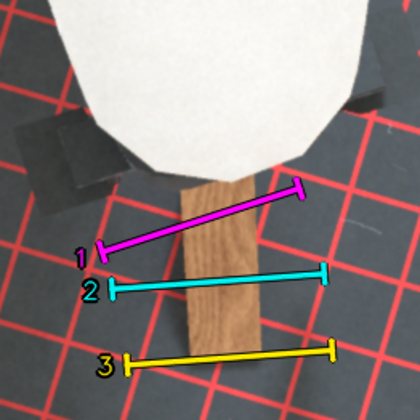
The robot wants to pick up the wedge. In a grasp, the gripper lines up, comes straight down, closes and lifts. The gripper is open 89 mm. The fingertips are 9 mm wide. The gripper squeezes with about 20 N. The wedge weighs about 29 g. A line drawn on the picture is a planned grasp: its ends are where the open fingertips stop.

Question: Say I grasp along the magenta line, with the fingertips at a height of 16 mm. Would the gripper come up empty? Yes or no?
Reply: No
